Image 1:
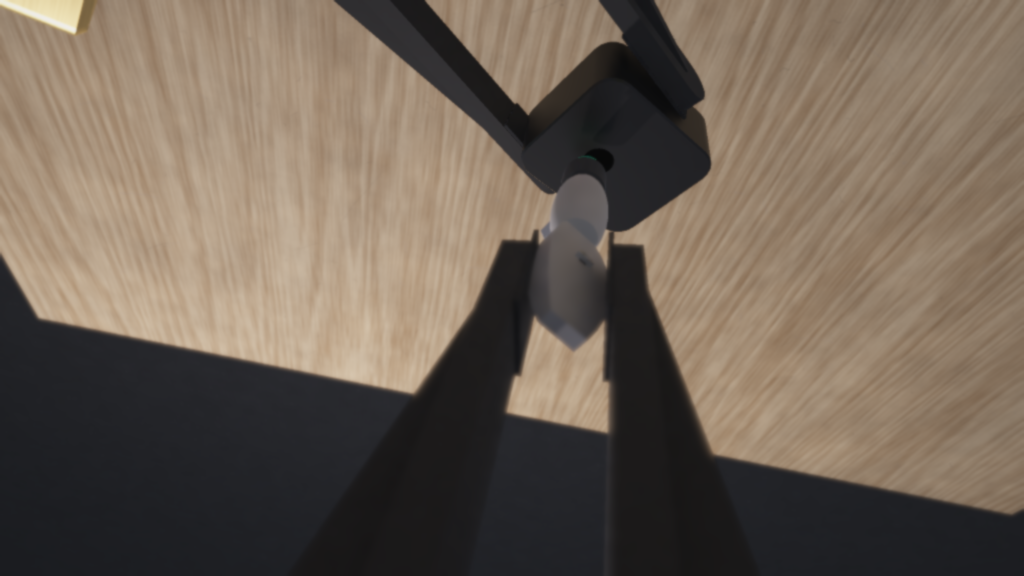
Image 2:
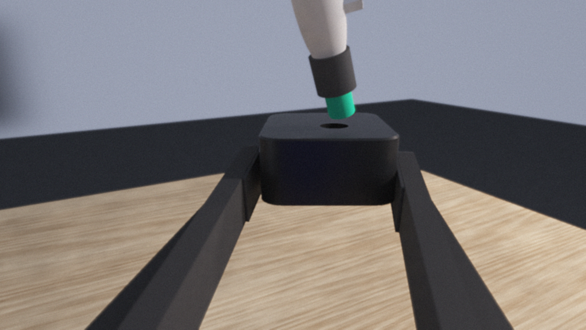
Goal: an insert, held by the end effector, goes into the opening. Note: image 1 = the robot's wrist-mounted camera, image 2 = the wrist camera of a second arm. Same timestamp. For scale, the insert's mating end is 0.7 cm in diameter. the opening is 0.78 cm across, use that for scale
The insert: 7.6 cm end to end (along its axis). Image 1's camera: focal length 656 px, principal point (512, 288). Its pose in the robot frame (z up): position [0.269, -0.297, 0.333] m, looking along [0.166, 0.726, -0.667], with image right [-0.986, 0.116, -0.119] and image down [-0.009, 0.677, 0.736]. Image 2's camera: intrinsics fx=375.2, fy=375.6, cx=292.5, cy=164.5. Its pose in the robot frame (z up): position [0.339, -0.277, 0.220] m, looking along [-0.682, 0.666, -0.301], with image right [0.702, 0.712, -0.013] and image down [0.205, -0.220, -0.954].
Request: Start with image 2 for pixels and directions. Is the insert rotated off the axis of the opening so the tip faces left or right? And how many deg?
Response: Right, 13°
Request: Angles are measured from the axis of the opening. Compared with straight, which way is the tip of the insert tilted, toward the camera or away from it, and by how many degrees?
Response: Away from the camera, 16°
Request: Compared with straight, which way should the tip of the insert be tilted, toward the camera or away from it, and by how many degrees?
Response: Toward the camera, 16°
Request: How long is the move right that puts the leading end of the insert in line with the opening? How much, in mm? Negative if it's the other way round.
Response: -2.0
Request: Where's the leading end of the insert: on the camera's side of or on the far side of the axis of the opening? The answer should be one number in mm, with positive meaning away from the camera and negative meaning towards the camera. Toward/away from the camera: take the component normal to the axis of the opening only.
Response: -2.2
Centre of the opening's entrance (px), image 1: (598, 161)
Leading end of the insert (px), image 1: (585, 169)
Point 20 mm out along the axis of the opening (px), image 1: (596, 215)
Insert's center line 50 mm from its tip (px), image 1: (573, 255)
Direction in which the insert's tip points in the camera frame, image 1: [0.14, -0.46, 0.87]
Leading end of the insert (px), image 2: (341, 113)
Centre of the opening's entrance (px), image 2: (334, 125)
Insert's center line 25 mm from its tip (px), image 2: (321, 16)
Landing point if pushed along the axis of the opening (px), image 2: (341, 127)
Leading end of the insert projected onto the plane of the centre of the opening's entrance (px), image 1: (586, 160)
